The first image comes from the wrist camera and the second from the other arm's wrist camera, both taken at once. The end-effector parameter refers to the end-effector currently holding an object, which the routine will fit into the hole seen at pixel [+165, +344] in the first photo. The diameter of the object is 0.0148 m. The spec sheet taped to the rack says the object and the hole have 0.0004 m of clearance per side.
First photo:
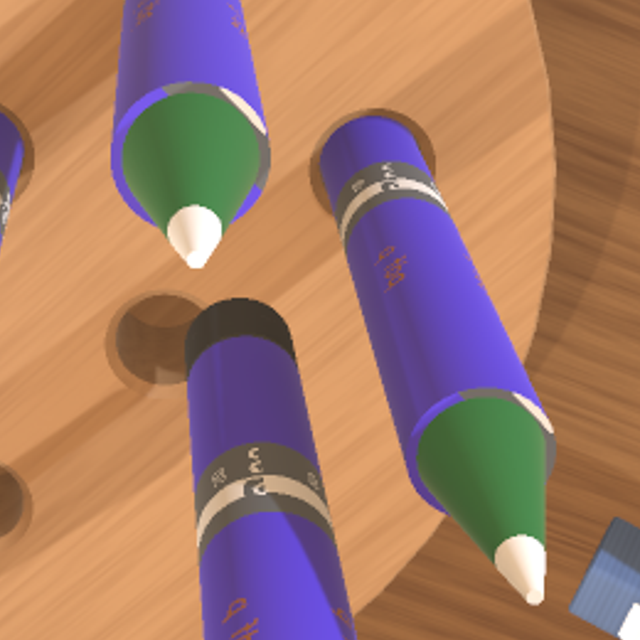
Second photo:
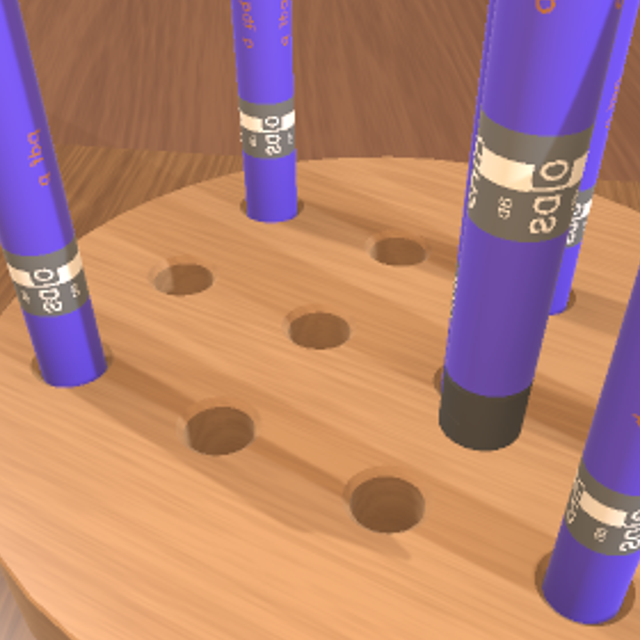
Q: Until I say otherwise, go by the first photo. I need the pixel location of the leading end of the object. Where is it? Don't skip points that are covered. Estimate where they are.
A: x=238, y=344
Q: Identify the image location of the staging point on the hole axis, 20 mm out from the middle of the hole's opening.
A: x=165, y=404
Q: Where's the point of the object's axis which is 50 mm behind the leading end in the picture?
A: x=265, y=539
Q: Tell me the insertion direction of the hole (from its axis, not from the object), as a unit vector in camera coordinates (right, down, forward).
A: [0.01, -0.36, 0.93]
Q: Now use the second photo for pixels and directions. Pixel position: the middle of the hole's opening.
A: x=388, y=498
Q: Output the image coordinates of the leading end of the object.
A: x=479, y=425
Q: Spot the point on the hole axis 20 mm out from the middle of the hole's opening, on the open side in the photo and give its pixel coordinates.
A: x=393, y=427
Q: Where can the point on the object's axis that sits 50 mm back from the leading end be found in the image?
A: x=529, y=157
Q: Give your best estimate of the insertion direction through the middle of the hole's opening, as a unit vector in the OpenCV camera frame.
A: [-0.03, 0.68, 0.73]
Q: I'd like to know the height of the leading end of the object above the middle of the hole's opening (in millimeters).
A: 26.2 mm
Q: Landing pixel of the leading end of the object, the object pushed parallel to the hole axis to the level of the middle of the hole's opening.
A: x=462, y=521
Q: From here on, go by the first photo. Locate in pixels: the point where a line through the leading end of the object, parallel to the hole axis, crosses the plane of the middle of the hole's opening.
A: x=230, y=270
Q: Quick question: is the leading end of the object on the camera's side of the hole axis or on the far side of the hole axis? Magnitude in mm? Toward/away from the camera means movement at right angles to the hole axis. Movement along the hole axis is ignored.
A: Camera's side, 11.8 mm
